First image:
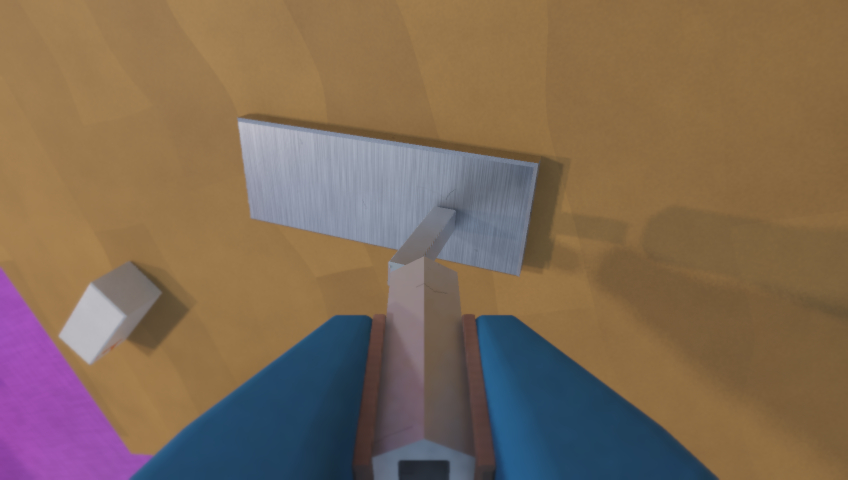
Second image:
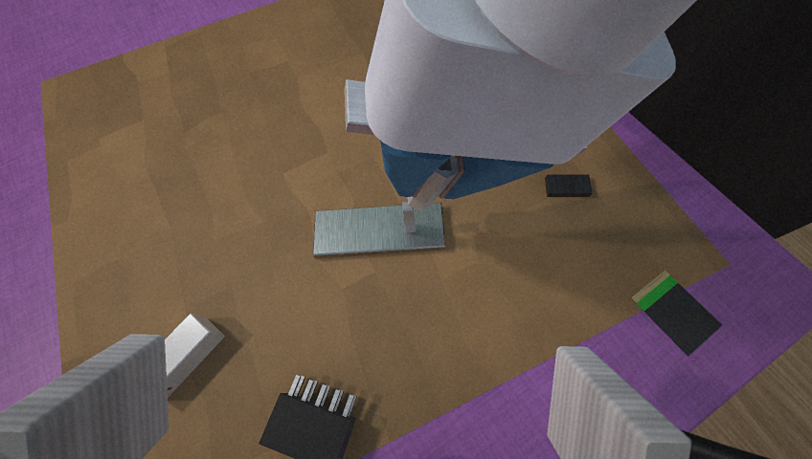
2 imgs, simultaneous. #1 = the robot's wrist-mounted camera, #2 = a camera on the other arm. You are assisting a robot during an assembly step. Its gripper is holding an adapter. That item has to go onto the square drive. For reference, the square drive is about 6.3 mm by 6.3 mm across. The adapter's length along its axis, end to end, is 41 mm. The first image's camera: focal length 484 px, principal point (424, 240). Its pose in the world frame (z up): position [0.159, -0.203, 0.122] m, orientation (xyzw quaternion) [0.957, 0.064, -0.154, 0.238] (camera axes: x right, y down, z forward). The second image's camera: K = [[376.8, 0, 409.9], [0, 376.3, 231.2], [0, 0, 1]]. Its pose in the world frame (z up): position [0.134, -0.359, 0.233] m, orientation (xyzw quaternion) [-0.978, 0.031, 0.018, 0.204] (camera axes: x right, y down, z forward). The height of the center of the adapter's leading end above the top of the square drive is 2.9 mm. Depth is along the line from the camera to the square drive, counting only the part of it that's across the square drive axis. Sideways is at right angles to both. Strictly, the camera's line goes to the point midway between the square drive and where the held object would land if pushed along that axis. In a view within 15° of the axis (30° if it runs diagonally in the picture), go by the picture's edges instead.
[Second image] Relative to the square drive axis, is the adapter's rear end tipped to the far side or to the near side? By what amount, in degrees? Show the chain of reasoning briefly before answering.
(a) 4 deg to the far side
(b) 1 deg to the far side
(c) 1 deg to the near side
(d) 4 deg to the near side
Leading end at (418, 199)
30 mm back along its center line: (436, 174)
If it were straight, that would be at (416, 171)
The difference has a component of 3.6 px to the near side
At about 1.72 px/mm, that's 3.6 / 1.72 = 2.1 mm
Its rear end leans asin(2.1 / 30) = 4° that way, so its leading end points to the far side
So: d
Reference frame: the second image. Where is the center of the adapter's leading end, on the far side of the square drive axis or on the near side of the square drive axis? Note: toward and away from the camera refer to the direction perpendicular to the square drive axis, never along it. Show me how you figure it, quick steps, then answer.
The second image: leading end at (418, 199), square drive at (407, 205)
The first image: leading end at (424, 286), square drive at (399, 279)
Let g be the gap along the axis, d the offset away from the second image's camera, and s the offset to the right in the second image
s ≈ 6.4 mm
In the second image it looks 2.5 mm out along the axis: 0.46 g + 0.89 d - 0.03 s = 2.5
In the first image it looks -1.7 mm out along the axis: 0.62 g - 0.68 d - 0.39 s = -1.7
Solving: g = 2.9 mm, d = 1.5 mm
So: far side
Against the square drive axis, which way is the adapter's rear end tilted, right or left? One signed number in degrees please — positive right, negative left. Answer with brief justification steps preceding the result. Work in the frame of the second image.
Leading end at (418, 199)
30 mm back along its center line: (436, 174)
If it were straight, that would be at (416, 171)
The difference has a component of 19.7 px right
At about 2.02 px/mm, that's 19.7 / 2.02 = 9.8 mm
Its rear end leans asin(9.8 / 30) = 19° that way, so its leading end points left
So: 19
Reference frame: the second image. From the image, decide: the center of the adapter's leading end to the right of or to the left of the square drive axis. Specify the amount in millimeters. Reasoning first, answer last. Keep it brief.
Leading end at (418, 199), square drive at (407, 205)
Gap along the axis ≈ 2.9 mm
Pushed straight on, it lands at (418, 202)
Its miss has a component of 11.1 px right
Scale that way ≈ 1.74 px/mm
Offset = 11.1 / 1.74 = 6.4 mm
So: right, 6.4 mm
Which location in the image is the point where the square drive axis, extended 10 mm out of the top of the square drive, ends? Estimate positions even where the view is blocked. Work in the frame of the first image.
(381, 305)
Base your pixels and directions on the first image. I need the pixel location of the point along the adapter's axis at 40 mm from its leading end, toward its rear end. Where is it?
(423, 471)
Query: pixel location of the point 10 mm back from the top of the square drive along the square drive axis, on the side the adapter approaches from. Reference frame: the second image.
(406, 197)
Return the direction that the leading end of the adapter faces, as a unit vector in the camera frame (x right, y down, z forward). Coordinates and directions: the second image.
[-0.28, 0.34, 0.90]
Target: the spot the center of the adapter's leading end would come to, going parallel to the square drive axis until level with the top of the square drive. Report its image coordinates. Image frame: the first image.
(428, 279)
